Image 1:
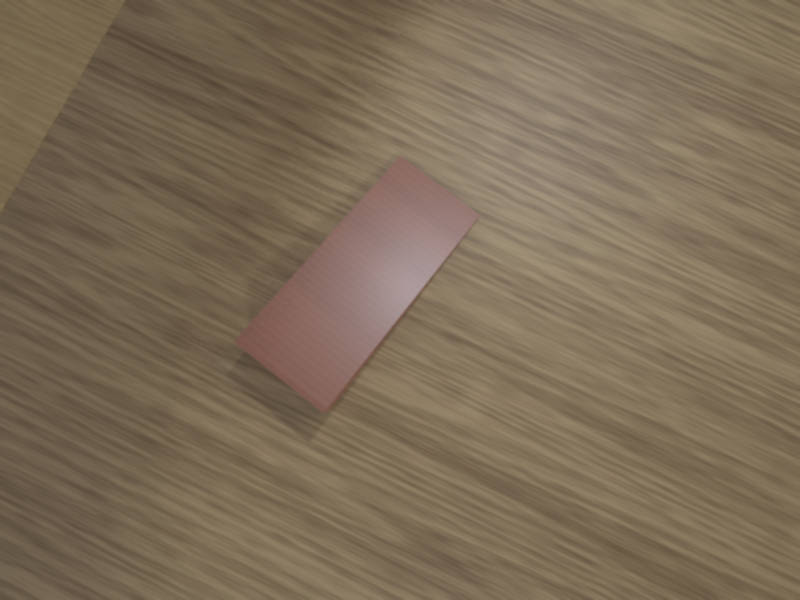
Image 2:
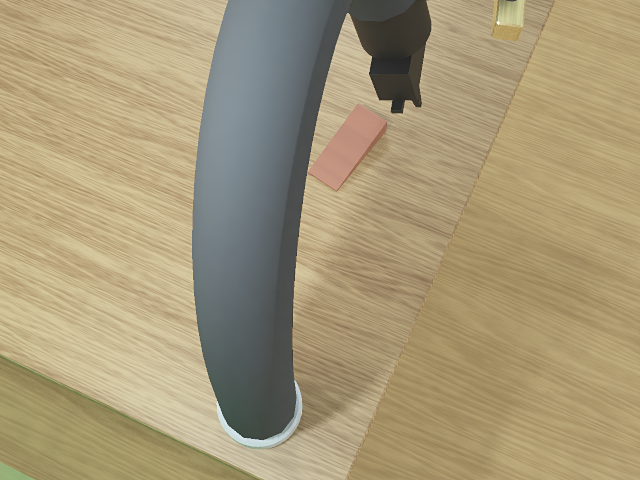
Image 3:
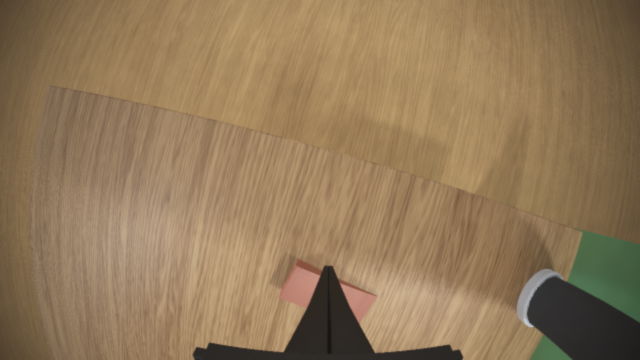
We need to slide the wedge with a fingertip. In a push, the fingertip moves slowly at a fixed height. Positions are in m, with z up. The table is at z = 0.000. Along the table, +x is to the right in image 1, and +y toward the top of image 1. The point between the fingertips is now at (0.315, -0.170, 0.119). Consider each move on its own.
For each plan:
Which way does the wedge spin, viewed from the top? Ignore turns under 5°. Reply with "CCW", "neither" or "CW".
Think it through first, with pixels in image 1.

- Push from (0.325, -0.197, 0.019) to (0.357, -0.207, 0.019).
Center of mass: (345, 302)
Path: (194, 317) to (275, 345)
Looking along the push, its line passes 0.025 m right of the center of mass.
Pushing on the right turns it counterclockwise.
Answer: CCW

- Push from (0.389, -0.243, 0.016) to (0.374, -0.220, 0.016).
Center of mass: (345, 302)
Path: (359, 440) to (322, 378)
Looking along the push, its line passes 0.022 m left of the center of mass.
Pushing on the left turns it clockwise.
Answer: CW

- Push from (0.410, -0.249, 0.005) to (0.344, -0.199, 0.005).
Center of mass: (345, 302)
Path: (413, 451) to (253, 325)
Looking along the push, its line passes 0.030 m left of the center of mass.
Pushing on the left turns it clockwise.
Answer: CW

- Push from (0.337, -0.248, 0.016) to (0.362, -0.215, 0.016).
Center of mass: (345, 302)
Path: (222, 453) to (292, 364)
The line of the push goes through the center of mass.
That leaves almost no lever to turn it.
Answer: neither

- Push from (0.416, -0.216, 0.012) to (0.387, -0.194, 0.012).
Center of mass: (345, 302)
Path: (429, 367) to (357, 313)
Looking along the push, its line passes 0.001 m left of the center of mass.
That leaves almost no lever to turn it.
Answer: neither

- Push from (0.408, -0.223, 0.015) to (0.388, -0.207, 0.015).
Center of mass: (345, 302)
Path: (410, 386) to (357, 345)
Looking along the push, its line passes 0.010 m left of the center of mass.
Pushing on the left turns it clockwise.
Answer: CW
